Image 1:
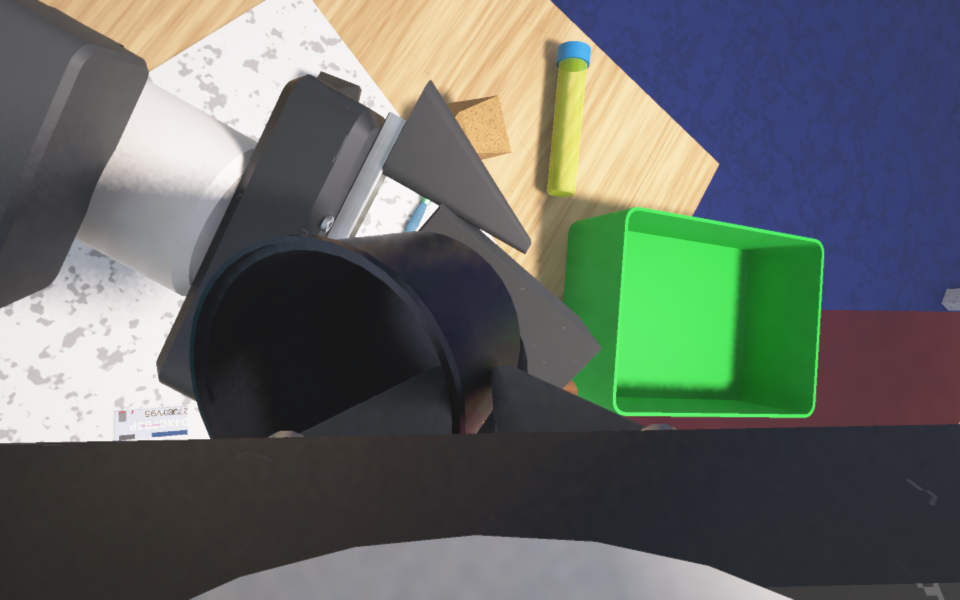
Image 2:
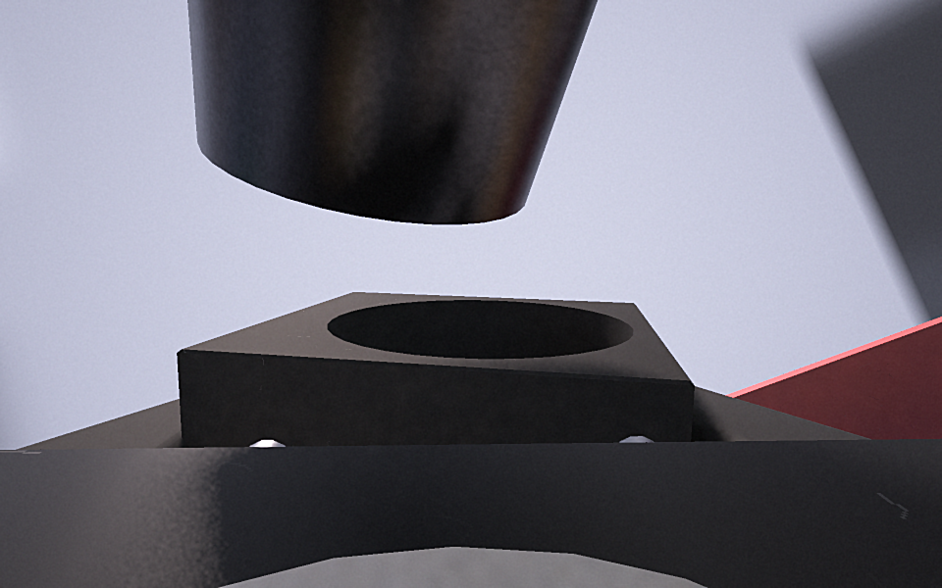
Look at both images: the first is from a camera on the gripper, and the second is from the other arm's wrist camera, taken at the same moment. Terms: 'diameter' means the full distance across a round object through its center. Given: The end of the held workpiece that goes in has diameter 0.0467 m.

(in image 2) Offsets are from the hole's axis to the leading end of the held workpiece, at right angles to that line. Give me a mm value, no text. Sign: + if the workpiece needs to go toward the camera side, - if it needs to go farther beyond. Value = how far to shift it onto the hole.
-10.1
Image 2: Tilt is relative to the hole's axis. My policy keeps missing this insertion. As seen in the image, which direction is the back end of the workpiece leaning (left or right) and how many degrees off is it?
Right, 10.7 degrees
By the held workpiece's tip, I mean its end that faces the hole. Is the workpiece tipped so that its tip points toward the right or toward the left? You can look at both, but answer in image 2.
Its tip points toward the left.
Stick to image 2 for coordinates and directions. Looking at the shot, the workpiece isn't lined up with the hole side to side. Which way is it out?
Left
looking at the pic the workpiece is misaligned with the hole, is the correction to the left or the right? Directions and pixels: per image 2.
to the right
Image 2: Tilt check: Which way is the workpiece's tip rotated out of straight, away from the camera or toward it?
The tip is rotated 20.4° away from the camera.
